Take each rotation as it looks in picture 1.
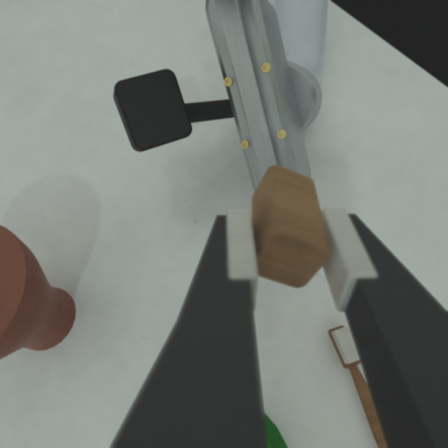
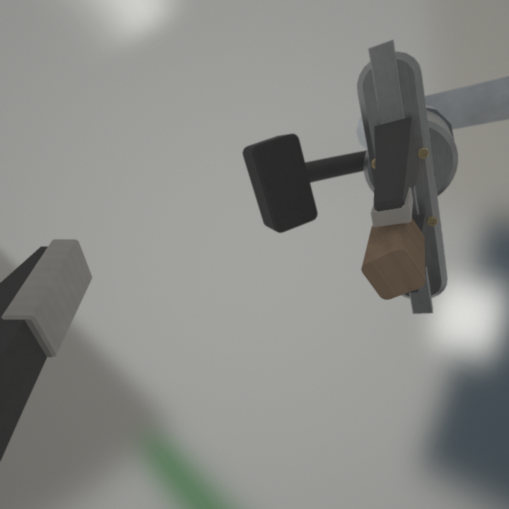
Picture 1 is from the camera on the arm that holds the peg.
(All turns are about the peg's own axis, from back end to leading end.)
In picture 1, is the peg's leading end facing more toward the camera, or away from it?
away

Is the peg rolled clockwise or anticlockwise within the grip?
clockwise
